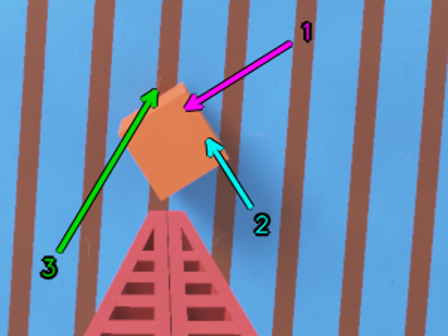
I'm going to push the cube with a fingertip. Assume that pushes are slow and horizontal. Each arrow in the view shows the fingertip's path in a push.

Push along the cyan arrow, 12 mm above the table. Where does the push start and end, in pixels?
From (250, 206) to (209, 141)

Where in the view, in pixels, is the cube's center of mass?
(172, 138)

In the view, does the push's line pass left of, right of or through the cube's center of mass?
Right of it

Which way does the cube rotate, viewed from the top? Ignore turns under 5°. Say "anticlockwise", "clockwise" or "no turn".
anticlockwise
